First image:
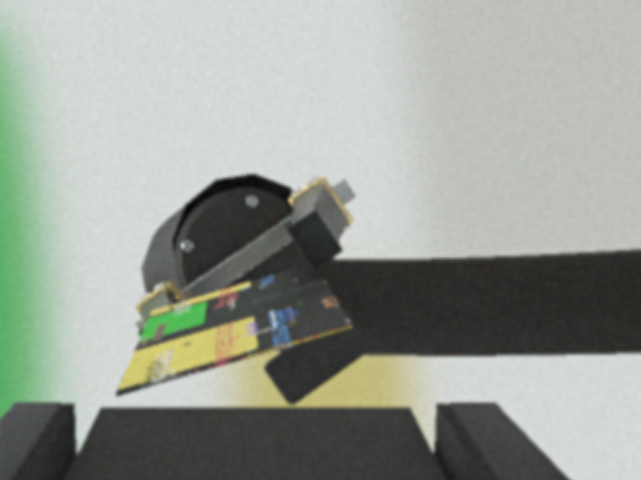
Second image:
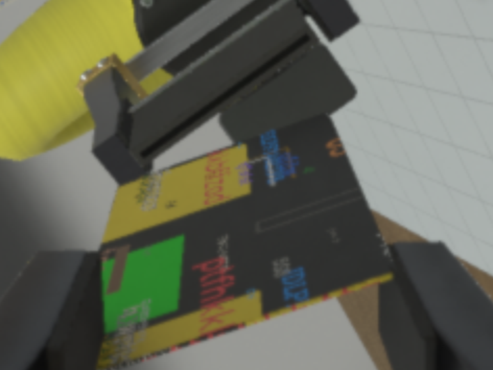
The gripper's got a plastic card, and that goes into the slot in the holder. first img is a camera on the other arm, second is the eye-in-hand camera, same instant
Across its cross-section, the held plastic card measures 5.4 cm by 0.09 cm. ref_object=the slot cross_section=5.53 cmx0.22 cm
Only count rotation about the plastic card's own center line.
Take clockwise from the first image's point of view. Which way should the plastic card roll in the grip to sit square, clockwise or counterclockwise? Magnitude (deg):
Counterclockwise, 18.2 degrees
